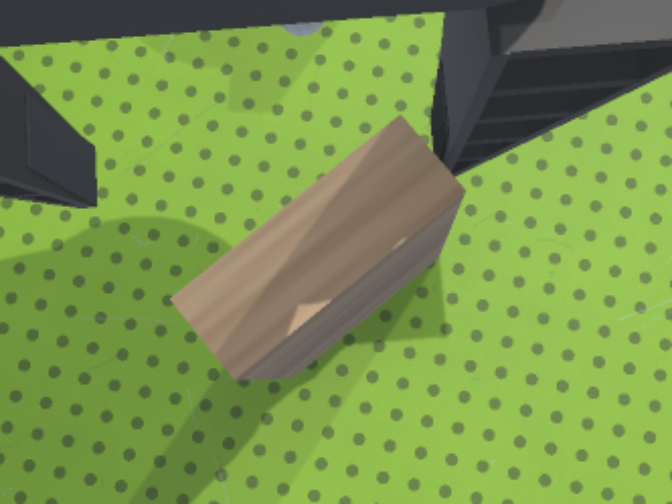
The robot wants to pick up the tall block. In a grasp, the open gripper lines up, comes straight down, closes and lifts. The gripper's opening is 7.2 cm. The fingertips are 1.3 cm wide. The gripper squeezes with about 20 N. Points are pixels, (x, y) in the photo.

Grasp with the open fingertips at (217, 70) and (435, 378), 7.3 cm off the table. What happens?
It's held firmly, and lifts cleanly.
